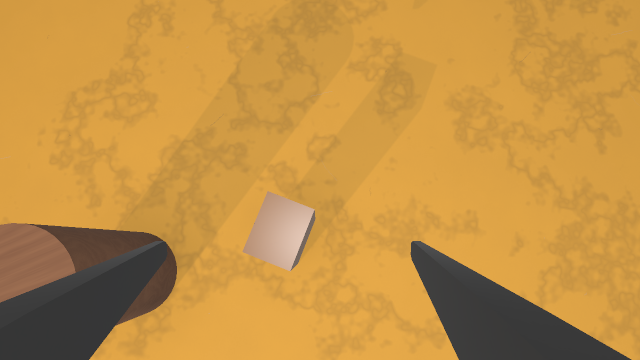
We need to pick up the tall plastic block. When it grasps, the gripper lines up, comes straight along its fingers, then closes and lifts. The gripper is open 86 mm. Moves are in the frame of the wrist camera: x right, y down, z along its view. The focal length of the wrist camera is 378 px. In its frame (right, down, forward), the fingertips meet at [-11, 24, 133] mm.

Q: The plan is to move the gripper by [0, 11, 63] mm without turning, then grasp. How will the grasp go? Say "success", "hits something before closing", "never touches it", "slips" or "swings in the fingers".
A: success
